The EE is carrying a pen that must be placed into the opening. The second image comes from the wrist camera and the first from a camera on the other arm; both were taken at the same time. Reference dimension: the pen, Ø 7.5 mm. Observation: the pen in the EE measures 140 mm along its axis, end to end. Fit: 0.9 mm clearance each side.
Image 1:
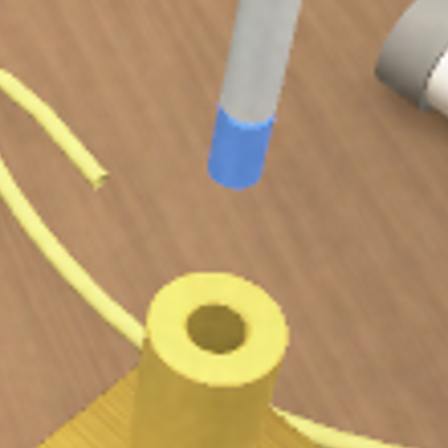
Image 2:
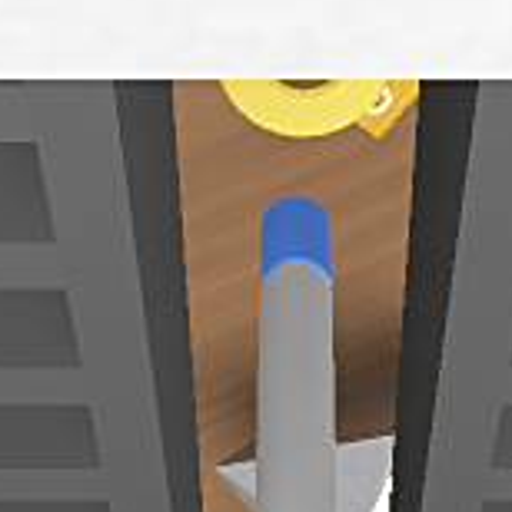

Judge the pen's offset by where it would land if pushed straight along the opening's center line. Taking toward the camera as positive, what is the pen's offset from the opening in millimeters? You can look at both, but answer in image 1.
-2.1 mm
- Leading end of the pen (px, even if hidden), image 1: (233, 173)
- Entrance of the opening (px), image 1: (217, 325)
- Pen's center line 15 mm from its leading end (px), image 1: (249, 97)
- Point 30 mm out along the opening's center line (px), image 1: (244, 201)
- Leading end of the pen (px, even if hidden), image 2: (295, 222)
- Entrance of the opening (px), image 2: (304, 56)
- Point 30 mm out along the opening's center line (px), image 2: (315, 189)
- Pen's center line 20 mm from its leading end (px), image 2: (295, 327)
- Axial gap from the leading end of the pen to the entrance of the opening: 33.0 mm
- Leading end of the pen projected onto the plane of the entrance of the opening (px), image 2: (285, 73)
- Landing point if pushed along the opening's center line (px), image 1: (204, 311)
